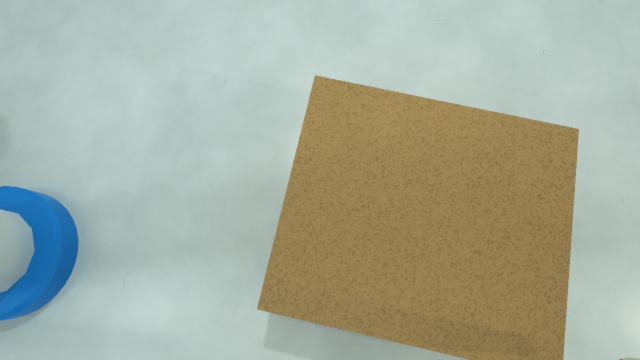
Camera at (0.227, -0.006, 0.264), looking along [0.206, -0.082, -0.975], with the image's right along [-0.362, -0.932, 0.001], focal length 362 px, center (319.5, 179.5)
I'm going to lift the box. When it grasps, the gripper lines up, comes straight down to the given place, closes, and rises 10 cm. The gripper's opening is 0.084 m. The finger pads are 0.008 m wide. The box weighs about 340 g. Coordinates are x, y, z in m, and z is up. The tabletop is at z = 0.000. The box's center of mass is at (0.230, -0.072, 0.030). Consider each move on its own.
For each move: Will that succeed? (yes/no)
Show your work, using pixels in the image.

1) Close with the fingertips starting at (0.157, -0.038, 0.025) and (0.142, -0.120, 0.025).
Open fingertips: (408, 352) and (540, 325)
Their height above the table: 0.025 m
Way in: clear.
The fingers overlap it by 0.036 m from their tips.
They meet a corner or a slope.
That's too steep for friction to hold.
Answer: no

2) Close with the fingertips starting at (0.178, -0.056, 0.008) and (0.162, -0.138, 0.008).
Open fingertips: (414, 305) and (534, 281)
Their height above the table: 0.008 m
Way in: a finger hits the box at (440, 324).
Answer: no
